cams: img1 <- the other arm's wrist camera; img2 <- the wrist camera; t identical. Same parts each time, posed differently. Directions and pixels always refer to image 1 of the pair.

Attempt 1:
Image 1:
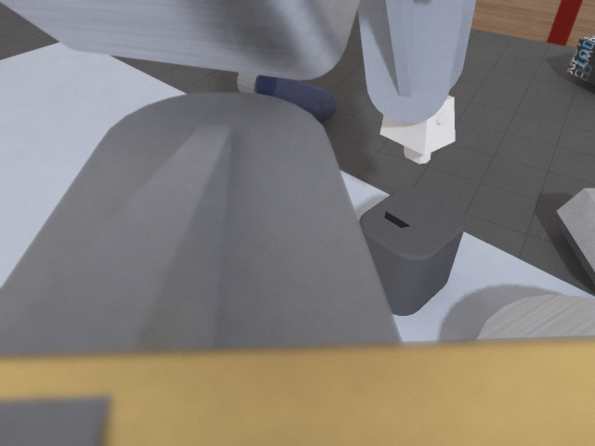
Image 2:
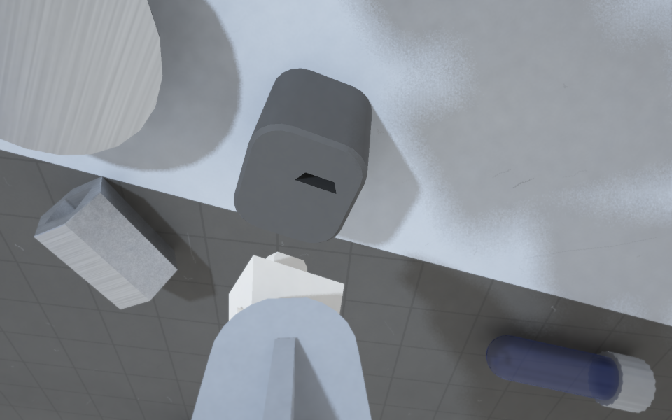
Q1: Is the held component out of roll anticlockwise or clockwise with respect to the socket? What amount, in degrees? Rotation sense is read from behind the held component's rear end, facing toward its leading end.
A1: clockwise, 8.6°
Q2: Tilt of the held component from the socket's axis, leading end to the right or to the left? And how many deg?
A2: right, 5.4°
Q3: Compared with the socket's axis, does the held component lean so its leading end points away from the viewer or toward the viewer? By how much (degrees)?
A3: toward, 4.0°
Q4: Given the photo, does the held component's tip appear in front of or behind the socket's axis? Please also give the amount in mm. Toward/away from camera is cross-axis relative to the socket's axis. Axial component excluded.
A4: in front, 2 mm
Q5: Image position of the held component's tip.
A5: (414, 159)
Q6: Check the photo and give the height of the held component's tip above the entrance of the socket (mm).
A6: 27 mm

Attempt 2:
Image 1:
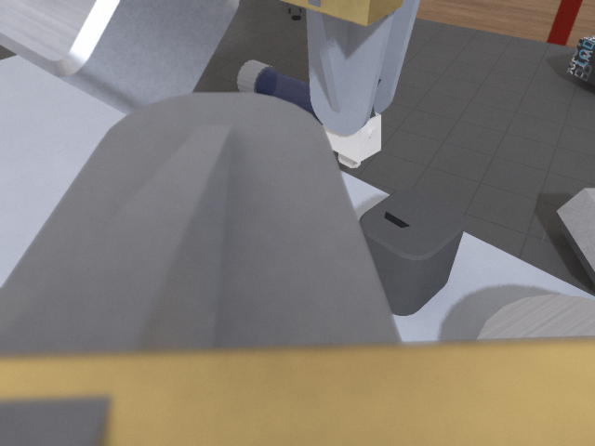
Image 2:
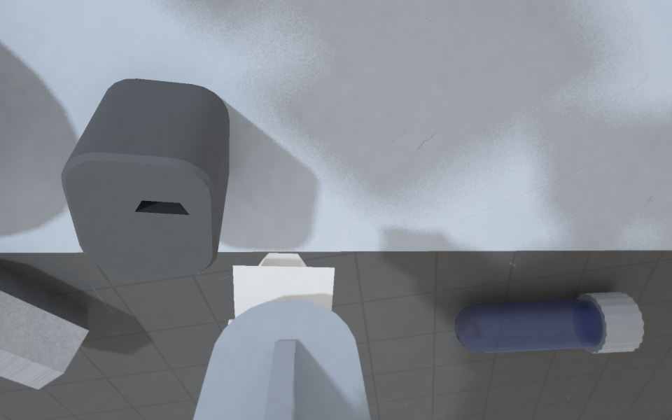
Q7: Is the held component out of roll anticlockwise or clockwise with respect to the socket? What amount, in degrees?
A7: anticlockwise, 1.6°
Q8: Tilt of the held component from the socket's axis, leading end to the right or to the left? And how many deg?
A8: left, 1.7°
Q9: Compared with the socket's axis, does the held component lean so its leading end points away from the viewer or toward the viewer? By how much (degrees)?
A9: toward, 3.1°
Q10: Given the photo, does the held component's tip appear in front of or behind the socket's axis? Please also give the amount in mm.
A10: behind, 15 mm
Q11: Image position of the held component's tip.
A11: (347, 164)
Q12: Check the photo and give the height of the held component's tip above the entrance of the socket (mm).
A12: 11 mm

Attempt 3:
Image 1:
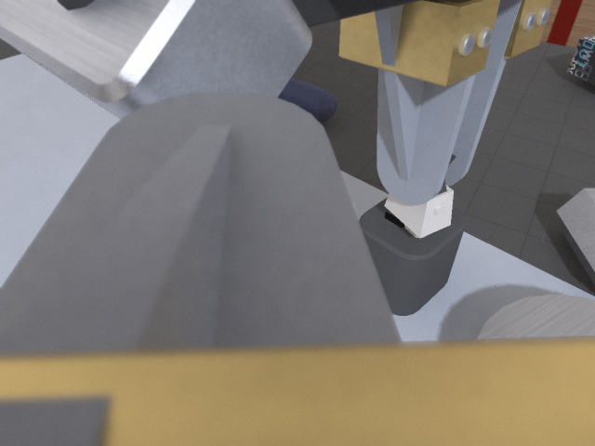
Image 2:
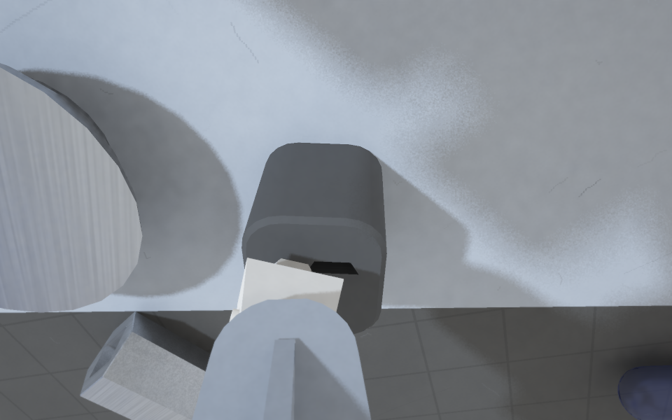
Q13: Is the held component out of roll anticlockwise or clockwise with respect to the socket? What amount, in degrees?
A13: clockwise, 14.1°
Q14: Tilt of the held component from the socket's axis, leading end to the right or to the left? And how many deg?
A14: left, 0.1°
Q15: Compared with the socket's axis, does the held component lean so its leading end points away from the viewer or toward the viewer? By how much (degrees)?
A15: toward, 0.3°
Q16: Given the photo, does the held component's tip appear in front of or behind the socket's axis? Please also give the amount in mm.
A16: in front, 4 mm
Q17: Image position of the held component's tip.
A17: (412, 231)
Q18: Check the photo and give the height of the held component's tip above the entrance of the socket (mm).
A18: 0 mm

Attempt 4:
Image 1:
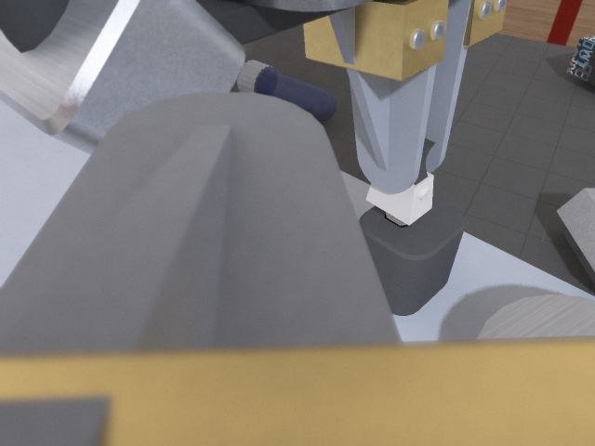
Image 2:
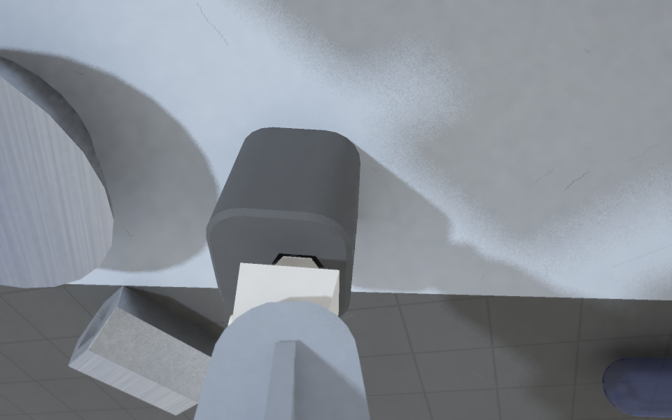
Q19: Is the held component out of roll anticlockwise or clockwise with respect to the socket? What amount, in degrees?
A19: 0.0°
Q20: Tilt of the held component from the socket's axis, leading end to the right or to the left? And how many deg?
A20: 0.0°
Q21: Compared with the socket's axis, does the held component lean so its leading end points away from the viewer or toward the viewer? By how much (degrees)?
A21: 0.0°
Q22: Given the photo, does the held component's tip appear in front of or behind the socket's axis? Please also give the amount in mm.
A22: 0 mm
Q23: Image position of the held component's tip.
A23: (395, 220)
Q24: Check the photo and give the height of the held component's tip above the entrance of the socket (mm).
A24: 0 mm

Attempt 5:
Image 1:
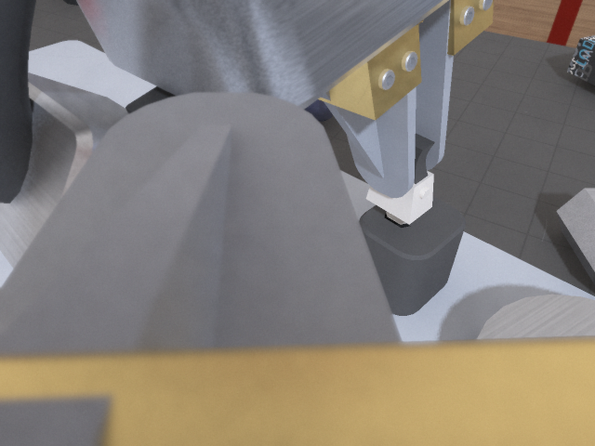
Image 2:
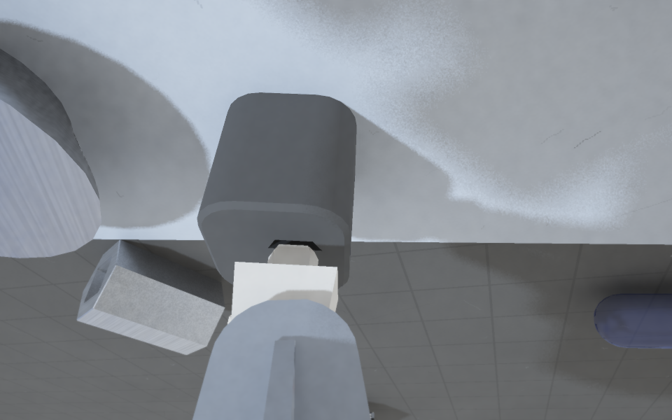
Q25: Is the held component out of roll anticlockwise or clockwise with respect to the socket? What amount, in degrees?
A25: 0.0°
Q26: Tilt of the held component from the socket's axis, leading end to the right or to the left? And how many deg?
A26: right, 0.2°
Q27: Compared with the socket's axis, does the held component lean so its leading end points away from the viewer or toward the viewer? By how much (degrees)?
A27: away, 0.2°
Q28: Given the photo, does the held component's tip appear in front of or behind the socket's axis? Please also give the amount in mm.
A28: 0 mm
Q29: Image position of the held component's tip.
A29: (395, 219)
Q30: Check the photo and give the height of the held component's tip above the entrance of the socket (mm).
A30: 1 mm

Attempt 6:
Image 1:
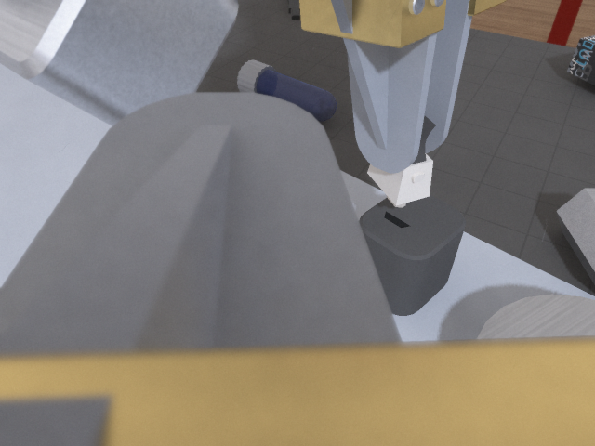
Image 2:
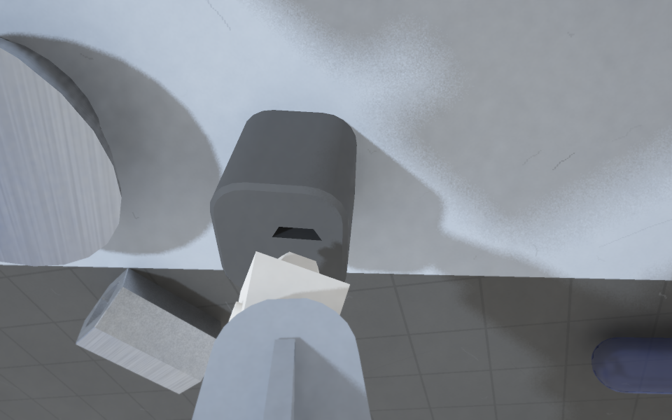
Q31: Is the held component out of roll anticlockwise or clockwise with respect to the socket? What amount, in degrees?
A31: clockwise, 20.0°
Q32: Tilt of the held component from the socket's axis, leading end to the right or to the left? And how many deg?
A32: left, 2.3°
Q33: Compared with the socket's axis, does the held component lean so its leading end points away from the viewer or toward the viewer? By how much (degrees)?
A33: away, 1.0°
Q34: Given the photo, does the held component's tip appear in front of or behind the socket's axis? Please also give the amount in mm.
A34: behind, 1 mm
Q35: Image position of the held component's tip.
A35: (393, 201)
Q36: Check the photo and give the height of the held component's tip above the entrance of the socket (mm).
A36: 7 mm
